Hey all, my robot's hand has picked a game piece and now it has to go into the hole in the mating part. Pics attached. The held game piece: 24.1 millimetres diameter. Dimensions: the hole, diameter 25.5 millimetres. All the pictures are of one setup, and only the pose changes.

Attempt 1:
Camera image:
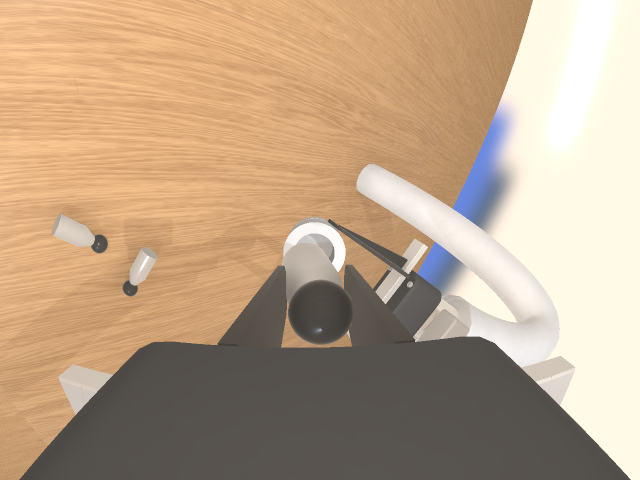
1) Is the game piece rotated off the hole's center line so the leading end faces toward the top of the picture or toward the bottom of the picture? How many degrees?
0 deg

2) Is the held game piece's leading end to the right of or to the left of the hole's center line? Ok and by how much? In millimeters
Left, 4.8 mm

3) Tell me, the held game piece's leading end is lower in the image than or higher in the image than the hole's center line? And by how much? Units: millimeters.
Higher, 1.1 mm
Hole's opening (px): x=314, y=253
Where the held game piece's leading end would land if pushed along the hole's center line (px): x=306, y=251

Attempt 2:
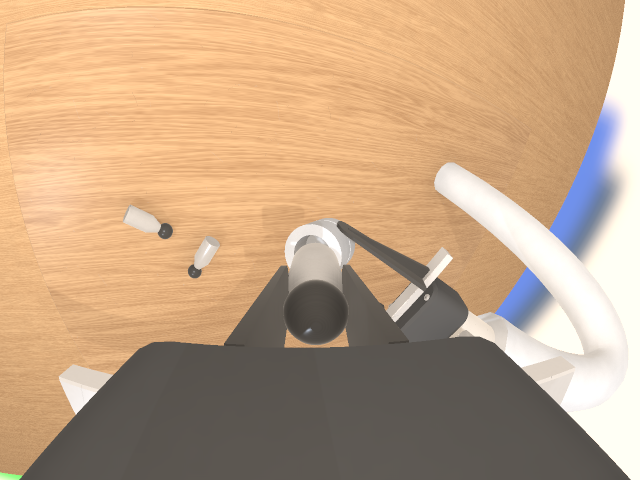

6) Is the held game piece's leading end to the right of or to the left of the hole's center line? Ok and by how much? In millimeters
Right, 14.5 mm

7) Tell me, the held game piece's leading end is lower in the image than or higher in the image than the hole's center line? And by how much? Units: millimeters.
Higher, 3.2 mm
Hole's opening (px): x=312, y=254
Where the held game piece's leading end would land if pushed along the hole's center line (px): x=333, y=251

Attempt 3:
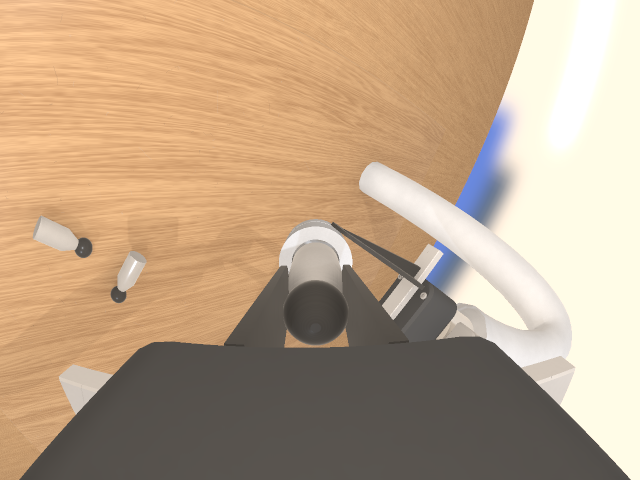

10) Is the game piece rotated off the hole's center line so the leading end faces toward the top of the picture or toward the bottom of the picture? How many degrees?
0 deg

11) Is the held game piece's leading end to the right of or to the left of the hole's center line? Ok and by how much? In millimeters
0.0 mm

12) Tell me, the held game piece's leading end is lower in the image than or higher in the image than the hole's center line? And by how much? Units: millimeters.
Higher, 0.1 mm
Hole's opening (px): x=315, y=263
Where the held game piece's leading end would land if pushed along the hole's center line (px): x=315, y=263

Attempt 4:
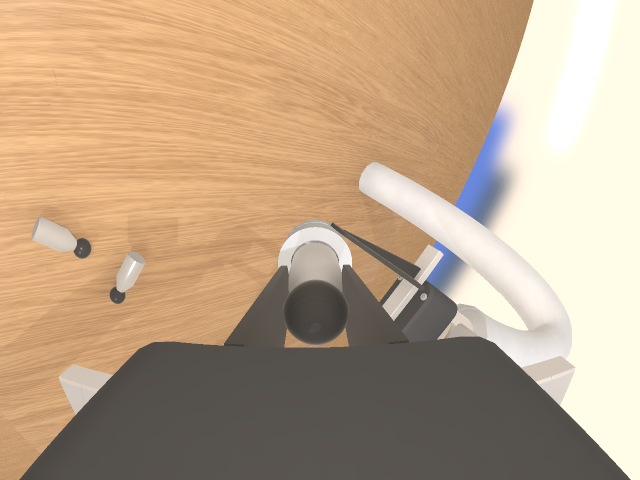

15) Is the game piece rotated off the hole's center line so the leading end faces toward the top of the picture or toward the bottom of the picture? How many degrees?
0 deg

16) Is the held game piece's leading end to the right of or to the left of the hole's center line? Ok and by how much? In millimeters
0.0 mm

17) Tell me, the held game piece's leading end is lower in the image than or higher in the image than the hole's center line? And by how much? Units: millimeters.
0.0 mm
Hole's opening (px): x=315, y=264
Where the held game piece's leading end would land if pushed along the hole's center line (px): x=315, y=264

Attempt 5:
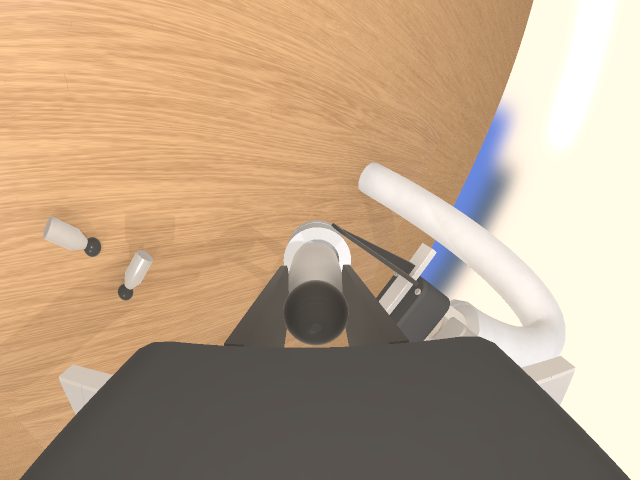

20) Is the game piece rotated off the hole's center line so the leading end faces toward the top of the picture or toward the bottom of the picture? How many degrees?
0 deg

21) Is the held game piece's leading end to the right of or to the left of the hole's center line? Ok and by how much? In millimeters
Left, 1.4 mm

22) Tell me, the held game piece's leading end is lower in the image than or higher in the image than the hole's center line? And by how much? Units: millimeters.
Higher, 2.6 mm
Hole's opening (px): x=317, y=260
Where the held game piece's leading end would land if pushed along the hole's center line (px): x=314, y=256

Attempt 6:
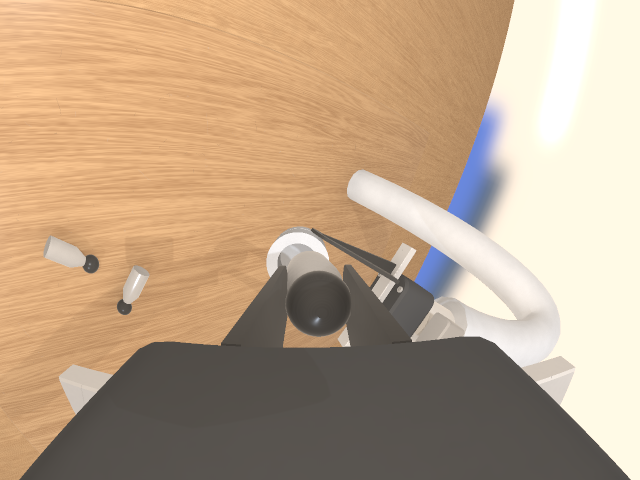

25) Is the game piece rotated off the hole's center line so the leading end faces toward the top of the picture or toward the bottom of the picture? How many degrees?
Down, 5 deg

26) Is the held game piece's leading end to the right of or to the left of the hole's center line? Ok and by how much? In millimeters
Right, 7.3 mm

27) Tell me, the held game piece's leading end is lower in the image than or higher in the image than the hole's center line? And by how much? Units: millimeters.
Higher, 1.4 mm
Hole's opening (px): x=297, y=263
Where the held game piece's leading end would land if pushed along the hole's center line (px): x=309, y=261

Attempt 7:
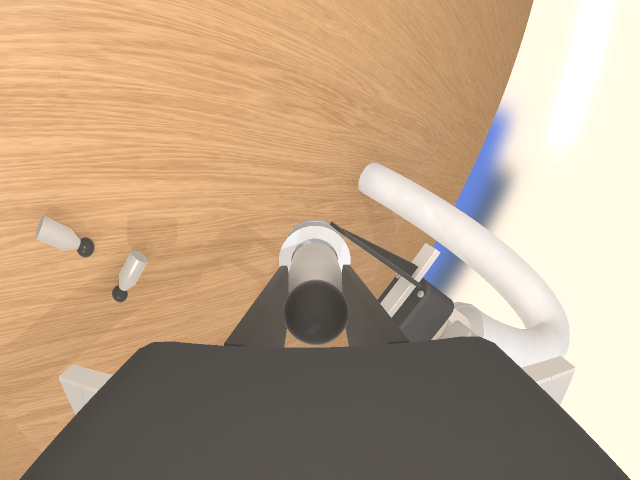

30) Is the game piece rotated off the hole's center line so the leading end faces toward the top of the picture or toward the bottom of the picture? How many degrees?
0 deg

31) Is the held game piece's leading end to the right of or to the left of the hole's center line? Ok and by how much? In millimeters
0.0 mm

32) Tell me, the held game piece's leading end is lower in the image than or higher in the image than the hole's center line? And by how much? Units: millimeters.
Higher, 0.1 mm
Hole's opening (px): x=314, y=261
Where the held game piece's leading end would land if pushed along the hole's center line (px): x=314, y=261

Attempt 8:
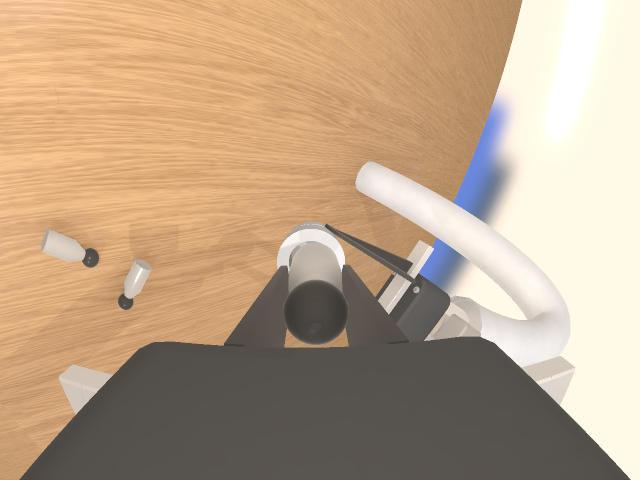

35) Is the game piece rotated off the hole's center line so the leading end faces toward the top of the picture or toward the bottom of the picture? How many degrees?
0 deg

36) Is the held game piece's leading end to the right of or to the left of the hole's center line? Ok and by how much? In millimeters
Right, 2.2 mm

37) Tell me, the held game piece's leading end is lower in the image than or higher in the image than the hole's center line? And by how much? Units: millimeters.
Higher, 2.7 mm
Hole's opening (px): x=311, y=262
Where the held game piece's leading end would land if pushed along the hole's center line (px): x=314, y=258
